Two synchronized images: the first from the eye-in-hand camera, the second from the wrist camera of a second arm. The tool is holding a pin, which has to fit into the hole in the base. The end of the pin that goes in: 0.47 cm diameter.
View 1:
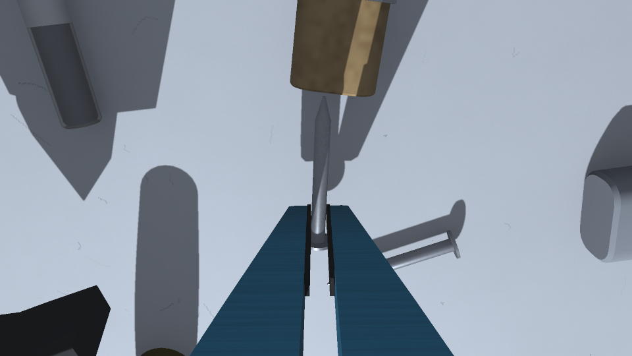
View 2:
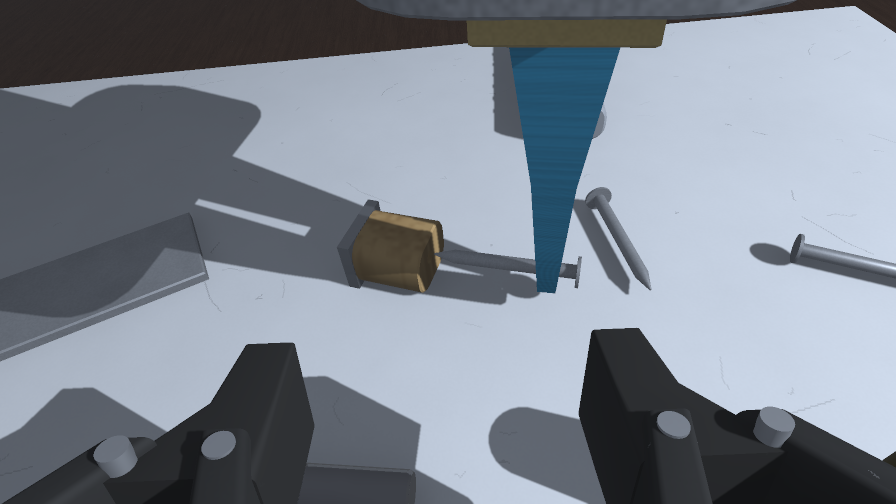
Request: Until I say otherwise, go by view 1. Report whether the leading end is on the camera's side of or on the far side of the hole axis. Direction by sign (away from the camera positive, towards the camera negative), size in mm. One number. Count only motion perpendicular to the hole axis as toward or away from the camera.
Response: -2.1

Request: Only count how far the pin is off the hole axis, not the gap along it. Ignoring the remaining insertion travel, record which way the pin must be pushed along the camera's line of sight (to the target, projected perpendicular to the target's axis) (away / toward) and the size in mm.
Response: Away, 2.1 mm

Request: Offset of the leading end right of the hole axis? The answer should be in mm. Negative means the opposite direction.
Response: -0.2

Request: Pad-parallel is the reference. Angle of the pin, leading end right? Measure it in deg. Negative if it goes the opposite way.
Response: 3.1

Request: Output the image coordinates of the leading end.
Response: (324,96)

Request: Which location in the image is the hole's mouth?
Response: (325,88)

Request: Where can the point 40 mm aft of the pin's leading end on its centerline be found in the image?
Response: (318,220)

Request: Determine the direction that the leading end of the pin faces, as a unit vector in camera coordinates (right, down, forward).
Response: [0.04, -0.92, -0.39]

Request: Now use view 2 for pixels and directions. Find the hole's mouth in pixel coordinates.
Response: (430,256)

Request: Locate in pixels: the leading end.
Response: (434,253)

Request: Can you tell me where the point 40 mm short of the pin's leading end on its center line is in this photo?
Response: (554,269)

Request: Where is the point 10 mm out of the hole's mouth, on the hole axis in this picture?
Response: (457,261)

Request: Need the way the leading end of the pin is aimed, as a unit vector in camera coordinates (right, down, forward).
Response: [-0.97, -0.12, 0.22]

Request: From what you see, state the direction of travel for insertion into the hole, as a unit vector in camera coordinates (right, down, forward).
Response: [-0.95, -0.18, 0.27]

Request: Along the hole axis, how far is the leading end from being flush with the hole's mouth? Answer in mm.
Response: 2.0 mm

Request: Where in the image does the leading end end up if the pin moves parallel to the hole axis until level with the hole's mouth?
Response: (429,252)

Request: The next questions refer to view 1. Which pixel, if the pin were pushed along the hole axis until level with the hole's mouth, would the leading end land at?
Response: (325,89)

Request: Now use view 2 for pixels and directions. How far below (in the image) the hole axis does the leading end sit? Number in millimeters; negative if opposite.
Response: -1.2

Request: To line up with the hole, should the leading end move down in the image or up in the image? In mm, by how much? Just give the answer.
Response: down, 1.2 mm
